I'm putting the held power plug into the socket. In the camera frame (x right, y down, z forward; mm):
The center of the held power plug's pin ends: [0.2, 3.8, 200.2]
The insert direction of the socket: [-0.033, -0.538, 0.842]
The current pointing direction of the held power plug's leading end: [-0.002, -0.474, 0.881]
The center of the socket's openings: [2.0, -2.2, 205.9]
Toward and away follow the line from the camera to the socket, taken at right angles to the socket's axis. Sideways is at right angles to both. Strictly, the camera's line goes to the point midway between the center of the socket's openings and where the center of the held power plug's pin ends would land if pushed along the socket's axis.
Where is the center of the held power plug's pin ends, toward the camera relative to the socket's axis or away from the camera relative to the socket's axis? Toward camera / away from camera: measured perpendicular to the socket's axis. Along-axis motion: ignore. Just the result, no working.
Away
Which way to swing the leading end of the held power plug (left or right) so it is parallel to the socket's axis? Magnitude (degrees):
Left, 2 deg
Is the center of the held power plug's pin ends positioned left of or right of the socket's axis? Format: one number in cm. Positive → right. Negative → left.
-0.2
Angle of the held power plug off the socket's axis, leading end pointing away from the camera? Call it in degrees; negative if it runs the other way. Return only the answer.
4
